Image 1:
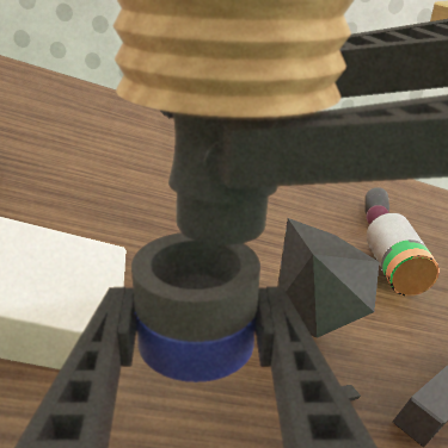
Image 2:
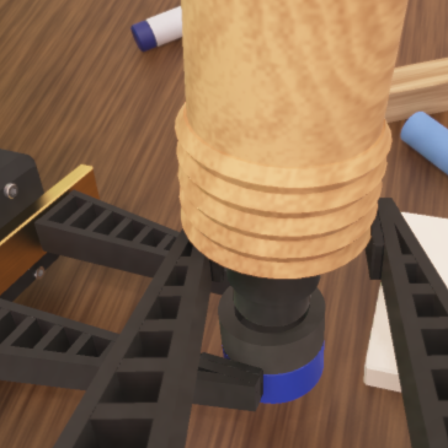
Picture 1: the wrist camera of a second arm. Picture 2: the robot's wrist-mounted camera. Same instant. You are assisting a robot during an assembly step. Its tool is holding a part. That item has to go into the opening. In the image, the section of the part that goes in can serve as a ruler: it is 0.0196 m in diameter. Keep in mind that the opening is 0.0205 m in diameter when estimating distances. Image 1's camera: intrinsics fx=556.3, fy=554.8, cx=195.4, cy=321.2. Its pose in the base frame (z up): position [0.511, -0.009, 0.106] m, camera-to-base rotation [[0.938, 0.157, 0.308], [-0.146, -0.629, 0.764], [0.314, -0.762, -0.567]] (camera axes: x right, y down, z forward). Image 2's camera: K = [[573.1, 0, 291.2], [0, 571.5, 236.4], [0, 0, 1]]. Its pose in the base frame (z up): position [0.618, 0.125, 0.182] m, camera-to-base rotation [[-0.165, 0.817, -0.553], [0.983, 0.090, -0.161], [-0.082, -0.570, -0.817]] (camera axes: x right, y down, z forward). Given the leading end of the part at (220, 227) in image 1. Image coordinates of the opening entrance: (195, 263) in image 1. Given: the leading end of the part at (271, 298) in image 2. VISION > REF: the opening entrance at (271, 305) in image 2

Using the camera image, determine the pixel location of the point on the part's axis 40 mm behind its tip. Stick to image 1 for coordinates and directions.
(231, 23)
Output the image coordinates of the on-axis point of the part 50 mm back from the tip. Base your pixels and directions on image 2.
(284, 126)
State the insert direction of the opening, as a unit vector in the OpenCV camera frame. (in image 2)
[0.01, 0.80, 0.60]
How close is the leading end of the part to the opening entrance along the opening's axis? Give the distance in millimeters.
8.1 mm
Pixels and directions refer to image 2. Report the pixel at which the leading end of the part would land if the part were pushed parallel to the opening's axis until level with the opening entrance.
(272, 321)
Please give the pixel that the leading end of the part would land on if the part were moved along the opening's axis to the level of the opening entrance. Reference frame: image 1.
(219, 258)
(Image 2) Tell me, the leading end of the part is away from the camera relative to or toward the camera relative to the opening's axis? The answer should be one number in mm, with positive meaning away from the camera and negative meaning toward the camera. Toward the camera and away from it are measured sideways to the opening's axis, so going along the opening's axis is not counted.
-5.9
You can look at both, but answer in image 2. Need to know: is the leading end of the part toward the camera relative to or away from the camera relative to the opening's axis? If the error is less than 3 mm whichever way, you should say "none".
toward
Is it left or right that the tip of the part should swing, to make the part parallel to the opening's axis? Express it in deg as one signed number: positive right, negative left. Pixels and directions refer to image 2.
5
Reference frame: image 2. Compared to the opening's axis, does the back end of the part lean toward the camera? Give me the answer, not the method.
yes
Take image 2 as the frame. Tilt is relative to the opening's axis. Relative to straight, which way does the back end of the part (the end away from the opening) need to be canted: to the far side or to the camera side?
Far side
